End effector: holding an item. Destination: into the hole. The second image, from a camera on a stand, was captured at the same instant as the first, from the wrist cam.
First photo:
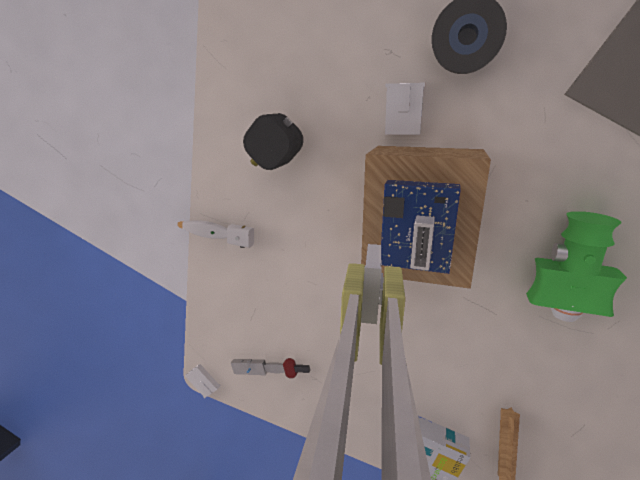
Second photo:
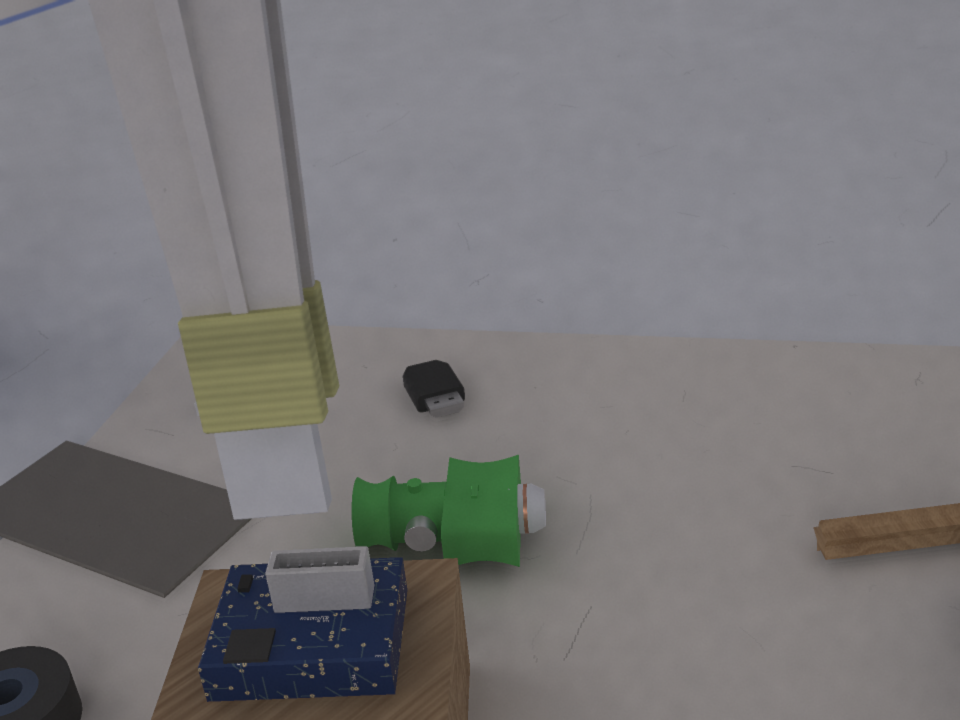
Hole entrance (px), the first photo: [421, 247]
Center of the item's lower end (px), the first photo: [372, 266]
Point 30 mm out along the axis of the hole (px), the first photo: [417, 272]
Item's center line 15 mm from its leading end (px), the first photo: [371, 280]
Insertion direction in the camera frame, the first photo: [0.30, -0.34, 0.89]
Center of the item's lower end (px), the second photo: [283, 510]
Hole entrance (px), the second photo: [317, 559]
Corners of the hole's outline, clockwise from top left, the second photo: [276, 553], [360, 549], [358, 565], [272, 569]
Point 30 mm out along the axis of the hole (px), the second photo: [297, 460]
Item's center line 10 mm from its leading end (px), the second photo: [274, 470]
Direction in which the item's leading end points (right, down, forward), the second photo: [0.12, 0.92, 0.36]
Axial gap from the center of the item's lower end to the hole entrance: 30 mm
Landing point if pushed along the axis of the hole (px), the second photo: [305, 612]
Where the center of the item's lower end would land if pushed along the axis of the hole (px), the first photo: [383, 243]
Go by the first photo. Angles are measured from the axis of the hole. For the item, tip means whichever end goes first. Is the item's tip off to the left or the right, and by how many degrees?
The left, 8.0°
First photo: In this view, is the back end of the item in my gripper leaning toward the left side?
No
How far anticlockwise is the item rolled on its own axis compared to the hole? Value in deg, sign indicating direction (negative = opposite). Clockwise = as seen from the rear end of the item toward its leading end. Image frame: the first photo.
-1.0
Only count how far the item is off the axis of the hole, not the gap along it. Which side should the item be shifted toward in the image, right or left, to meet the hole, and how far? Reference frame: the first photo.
Right, 19 mm
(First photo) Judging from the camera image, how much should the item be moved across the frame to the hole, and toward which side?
19 mm toward the right
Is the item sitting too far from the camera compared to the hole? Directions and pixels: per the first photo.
Yes
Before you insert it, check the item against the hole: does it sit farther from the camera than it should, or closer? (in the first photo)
Farther
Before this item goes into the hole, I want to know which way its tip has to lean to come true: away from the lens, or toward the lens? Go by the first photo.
Toward the lens
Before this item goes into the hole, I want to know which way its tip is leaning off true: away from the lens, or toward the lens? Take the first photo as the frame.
Away from the lens
